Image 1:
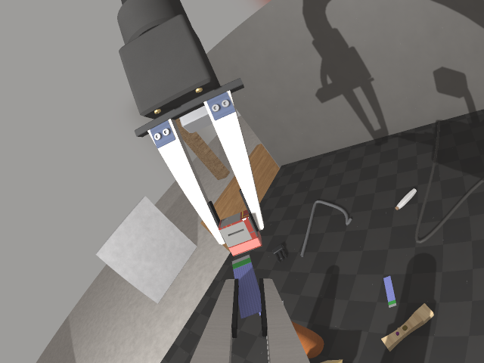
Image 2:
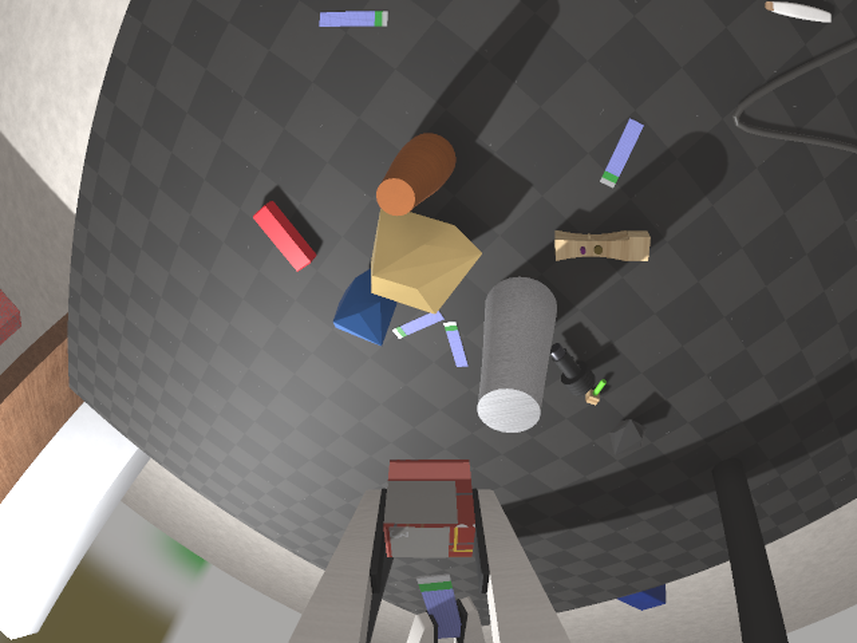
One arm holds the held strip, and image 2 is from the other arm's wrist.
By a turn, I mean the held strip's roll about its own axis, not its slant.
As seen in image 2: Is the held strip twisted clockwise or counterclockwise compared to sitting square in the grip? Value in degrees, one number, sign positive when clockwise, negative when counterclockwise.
21
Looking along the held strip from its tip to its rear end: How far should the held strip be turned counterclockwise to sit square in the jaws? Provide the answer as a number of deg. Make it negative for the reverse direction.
21
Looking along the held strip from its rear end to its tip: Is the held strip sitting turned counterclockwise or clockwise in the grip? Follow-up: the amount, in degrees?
Counterclockwise, 21 degrees
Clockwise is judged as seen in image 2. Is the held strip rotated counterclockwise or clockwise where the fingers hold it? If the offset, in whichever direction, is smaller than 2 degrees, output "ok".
Clockwise
